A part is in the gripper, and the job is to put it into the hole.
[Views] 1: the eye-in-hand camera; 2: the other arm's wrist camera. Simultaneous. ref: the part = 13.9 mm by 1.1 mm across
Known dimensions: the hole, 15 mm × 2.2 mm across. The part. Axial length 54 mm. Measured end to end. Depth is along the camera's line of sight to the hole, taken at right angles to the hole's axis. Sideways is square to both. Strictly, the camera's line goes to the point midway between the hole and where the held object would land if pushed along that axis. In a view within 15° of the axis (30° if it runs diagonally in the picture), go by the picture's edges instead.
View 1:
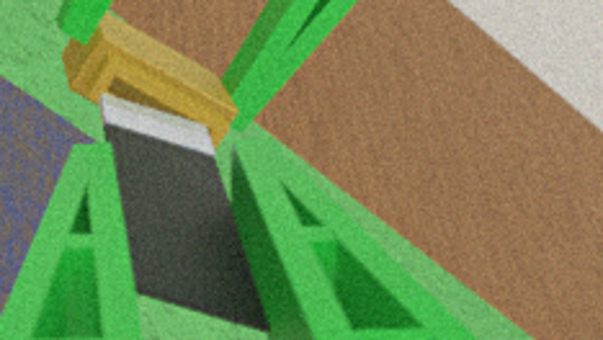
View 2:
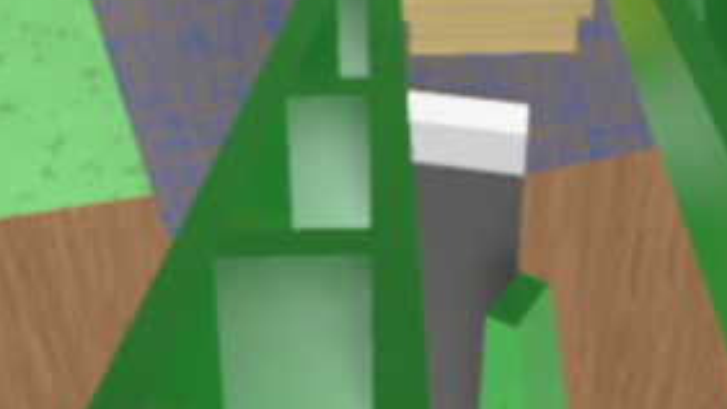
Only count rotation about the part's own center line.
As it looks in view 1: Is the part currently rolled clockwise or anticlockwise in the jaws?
clockwise
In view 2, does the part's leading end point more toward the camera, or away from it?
toward
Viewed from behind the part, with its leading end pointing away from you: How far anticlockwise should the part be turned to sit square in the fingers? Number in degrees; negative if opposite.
+20
